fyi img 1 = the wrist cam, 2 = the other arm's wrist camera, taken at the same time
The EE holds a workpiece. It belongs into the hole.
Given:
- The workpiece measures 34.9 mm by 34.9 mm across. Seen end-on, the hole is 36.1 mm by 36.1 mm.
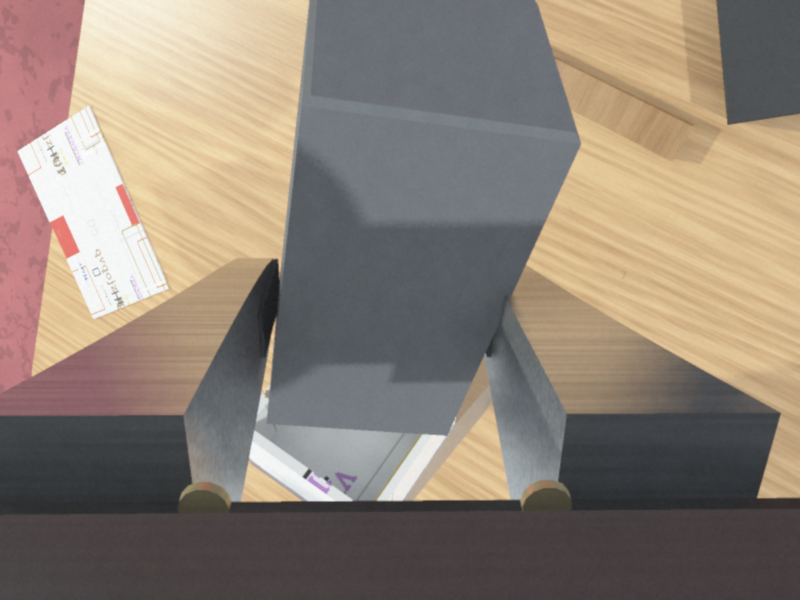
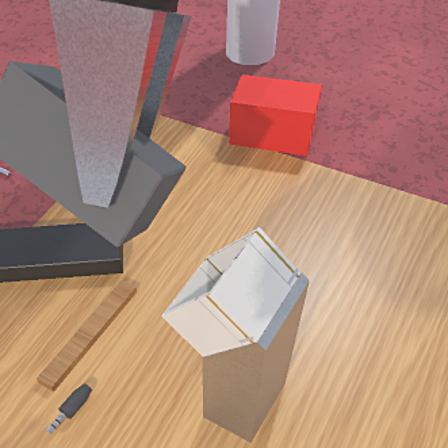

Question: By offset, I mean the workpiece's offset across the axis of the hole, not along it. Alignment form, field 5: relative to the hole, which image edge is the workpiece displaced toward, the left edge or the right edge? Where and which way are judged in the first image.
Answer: Right edge

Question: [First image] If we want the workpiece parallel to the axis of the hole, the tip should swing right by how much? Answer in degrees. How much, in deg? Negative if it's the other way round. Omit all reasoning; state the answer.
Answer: 11

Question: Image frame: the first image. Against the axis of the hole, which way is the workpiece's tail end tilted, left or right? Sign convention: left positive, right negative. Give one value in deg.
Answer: -11

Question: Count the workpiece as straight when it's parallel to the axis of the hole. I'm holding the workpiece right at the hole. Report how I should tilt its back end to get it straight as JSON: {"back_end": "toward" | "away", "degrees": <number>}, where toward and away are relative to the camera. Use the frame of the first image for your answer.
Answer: {"back_end": "toward", "degrees": 12}

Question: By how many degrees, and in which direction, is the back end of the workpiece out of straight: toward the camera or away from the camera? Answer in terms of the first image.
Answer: 12°, away from the camera

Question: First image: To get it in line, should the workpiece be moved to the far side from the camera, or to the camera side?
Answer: To the far side from the camera, 2 mm.

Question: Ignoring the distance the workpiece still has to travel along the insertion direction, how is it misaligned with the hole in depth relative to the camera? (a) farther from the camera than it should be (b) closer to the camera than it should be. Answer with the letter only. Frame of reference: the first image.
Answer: b

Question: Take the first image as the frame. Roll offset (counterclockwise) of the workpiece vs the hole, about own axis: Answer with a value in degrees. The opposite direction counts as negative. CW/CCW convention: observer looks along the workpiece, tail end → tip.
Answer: 35

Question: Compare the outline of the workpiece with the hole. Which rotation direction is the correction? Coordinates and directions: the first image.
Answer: Clockwise

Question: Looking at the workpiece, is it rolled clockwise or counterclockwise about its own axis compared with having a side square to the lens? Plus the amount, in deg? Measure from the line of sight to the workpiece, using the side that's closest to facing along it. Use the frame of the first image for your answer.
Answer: Counterclockwise, 11 degrees

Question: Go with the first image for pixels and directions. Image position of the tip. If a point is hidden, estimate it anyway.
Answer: [357, 358]

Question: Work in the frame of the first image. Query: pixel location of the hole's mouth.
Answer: [350, 408]

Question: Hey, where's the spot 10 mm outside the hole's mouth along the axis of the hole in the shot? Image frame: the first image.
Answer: [349, 394]

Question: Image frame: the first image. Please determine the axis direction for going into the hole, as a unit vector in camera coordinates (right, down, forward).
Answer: [-0.02, 0.47, 0.88]

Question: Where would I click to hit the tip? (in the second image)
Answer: [154, 206]

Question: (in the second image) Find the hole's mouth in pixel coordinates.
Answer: [208, 273]

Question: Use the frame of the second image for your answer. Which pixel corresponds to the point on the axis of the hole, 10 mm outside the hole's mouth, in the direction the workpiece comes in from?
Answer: [192, 256]

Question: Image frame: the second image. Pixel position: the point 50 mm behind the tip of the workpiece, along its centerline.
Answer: [59, 134]

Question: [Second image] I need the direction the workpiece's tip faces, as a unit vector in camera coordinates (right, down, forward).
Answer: [0.80, 0.60, 0.00]

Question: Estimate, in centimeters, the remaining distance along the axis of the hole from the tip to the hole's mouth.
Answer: 3.7 cm

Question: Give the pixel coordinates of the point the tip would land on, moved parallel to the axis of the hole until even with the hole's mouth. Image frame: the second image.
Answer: [213, 267]

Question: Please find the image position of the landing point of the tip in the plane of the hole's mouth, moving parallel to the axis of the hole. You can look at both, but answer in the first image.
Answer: [361, 416]

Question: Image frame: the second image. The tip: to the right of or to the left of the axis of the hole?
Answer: Right

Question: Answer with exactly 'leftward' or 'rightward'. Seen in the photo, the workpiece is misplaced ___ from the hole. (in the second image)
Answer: rightward
